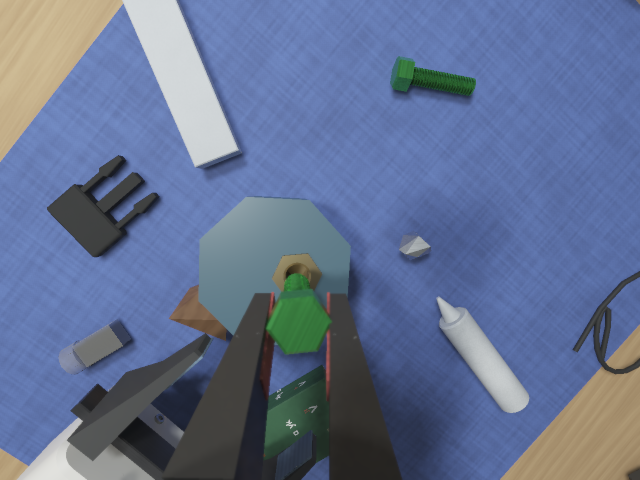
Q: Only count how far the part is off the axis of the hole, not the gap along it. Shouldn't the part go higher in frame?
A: No
